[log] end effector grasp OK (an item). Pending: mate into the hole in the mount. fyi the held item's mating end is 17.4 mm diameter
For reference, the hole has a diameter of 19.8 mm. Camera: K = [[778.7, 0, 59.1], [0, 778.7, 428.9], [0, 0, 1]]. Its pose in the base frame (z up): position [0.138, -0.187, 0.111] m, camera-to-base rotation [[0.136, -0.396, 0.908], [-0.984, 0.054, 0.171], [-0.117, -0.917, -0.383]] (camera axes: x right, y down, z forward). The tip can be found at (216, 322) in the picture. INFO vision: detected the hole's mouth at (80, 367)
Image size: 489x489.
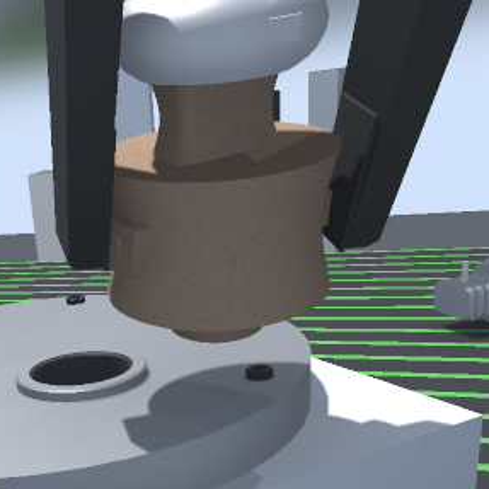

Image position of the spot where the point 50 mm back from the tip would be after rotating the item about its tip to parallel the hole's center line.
(203, 5)
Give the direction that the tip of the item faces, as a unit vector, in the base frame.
[0.16, 0.03, -0.99]
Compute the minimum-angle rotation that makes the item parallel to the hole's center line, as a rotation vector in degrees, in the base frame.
[-2, 9, 0]
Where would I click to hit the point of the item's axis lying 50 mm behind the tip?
(215, 4)
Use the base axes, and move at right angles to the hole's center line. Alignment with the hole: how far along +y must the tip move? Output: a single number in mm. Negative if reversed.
+26.7
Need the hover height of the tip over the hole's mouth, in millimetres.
10.4 mm
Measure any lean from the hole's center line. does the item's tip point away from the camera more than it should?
yes
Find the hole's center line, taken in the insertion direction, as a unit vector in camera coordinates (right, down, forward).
[0.12, 0.92, 0.38]
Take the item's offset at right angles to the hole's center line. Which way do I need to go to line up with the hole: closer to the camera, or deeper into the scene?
Deeper into the scene.
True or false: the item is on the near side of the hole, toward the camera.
True
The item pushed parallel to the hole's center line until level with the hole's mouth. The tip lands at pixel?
(218, 377)
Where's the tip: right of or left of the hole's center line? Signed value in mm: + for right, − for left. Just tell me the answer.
+26.0
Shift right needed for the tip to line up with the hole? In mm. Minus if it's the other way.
-26.0
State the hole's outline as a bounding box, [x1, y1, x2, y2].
[32, 352, 129, 384]
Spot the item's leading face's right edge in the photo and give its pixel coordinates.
(263, 318)
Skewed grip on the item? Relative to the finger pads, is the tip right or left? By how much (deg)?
Right, 5.3 degrees
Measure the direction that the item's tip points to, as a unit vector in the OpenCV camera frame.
[0.11, 0.84, 0.53]
